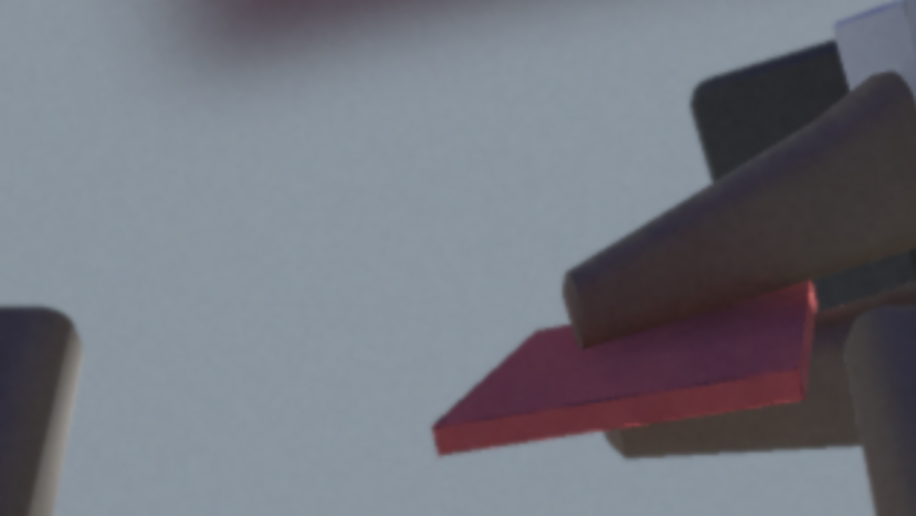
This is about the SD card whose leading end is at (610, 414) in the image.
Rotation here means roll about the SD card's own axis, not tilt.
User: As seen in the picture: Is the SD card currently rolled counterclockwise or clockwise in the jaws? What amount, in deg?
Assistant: Clockwise, 4°
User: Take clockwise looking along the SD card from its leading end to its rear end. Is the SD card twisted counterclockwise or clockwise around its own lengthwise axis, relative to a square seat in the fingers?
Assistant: Clockwise
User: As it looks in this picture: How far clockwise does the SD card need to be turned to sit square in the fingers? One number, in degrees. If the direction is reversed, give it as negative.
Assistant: -4
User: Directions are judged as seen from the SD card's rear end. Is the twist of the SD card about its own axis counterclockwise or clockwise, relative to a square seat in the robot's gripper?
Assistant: Counterclockwise
